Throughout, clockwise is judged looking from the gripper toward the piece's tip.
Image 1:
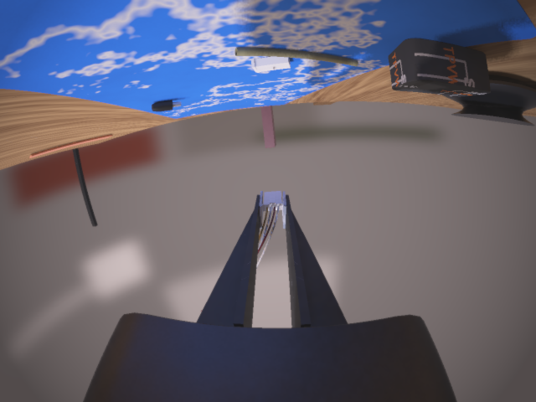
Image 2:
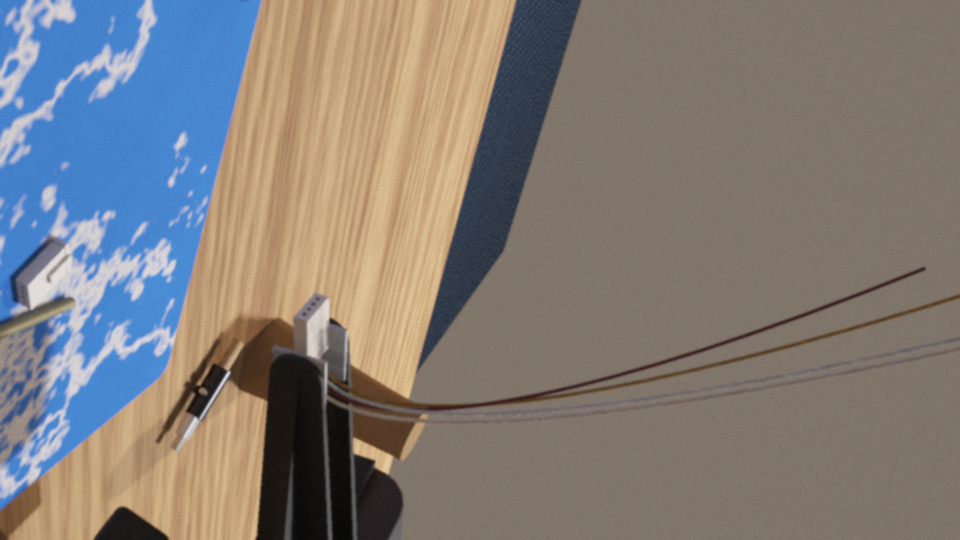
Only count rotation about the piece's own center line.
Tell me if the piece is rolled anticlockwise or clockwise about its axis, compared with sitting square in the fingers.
anticlockwise
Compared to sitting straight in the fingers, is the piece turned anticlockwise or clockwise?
anticlockwise
